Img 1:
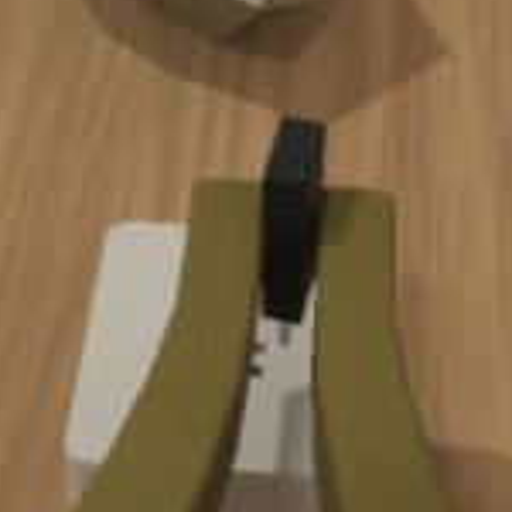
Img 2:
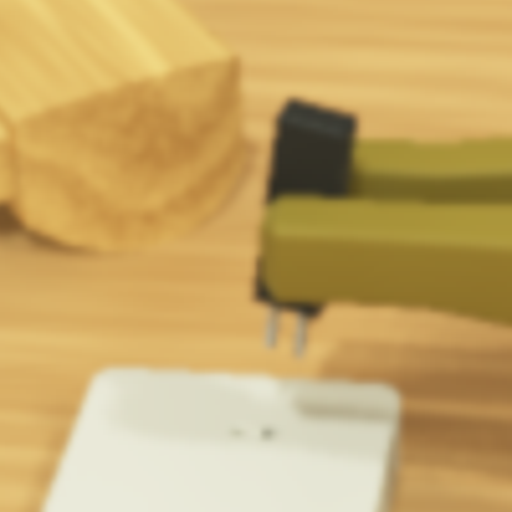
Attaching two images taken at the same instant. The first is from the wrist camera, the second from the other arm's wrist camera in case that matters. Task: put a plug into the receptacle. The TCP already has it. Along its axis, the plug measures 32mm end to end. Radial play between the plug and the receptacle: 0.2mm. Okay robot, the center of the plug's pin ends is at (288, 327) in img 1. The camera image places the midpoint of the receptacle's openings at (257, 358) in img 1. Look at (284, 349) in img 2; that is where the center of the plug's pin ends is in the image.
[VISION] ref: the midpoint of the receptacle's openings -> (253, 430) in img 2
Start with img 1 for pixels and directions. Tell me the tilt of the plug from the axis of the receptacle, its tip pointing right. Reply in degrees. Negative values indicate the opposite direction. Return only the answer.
1.4

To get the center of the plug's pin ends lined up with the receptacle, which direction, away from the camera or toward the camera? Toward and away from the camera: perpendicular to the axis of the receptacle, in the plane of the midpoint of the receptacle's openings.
away

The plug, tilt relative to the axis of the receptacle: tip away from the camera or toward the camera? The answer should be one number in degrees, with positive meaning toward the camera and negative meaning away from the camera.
-8.9

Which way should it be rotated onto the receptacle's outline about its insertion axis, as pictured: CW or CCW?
CCW

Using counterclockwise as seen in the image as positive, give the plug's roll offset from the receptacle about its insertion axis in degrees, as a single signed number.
-9.9
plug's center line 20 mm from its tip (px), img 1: (292, 220)
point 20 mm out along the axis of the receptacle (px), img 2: (245, 287)
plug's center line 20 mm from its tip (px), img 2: (304, 205)
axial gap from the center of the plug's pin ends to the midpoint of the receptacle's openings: 9.5 mm
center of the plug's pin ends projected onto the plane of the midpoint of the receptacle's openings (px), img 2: (287, 416)
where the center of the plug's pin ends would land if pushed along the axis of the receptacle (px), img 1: (283, 383)

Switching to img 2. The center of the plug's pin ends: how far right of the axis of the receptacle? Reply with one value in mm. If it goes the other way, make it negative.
4.0

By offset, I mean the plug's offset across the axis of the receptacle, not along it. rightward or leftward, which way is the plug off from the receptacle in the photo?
rightward
